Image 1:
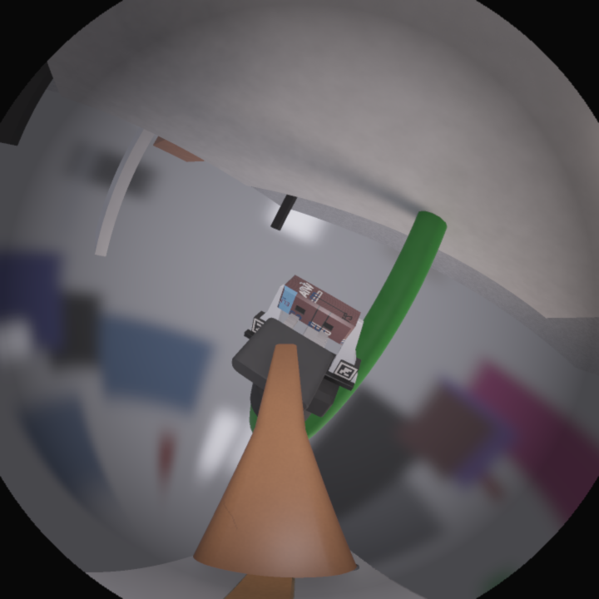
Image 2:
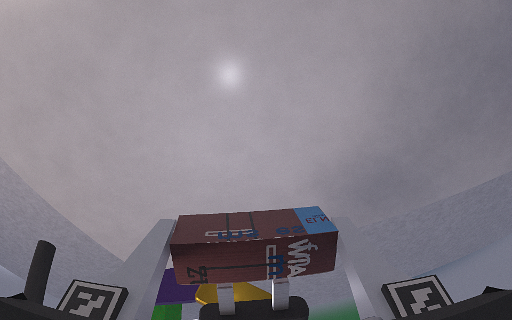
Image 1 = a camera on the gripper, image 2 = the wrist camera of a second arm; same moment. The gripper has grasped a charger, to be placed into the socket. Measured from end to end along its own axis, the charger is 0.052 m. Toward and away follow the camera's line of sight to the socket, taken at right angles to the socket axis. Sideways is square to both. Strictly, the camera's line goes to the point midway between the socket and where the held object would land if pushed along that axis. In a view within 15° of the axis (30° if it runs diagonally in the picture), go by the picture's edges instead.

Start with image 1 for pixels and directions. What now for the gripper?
It's lined up and straight, so slide it straight in.
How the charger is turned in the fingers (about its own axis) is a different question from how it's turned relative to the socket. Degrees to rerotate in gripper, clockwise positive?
-18°
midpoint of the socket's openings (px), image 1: [313, 318]
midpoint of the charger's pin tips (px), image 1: [309, 325]
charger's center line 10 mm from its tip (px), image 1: [302, 335]
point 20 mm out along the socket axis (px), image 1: [301, 336]
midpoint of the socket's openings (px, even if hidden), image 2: [252, 266]
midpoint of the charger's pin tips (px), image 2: [252, 282]
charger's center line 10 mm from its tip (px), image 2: [253, 301]
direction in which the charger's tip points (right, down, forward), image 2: [-0.03, -0.97, -0.22]
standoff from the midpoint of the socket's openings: 7.9 mm
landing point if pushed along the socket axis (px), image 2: [252, 266]
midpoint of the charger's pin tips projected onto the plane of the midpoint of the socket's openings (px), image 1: [313, 318]
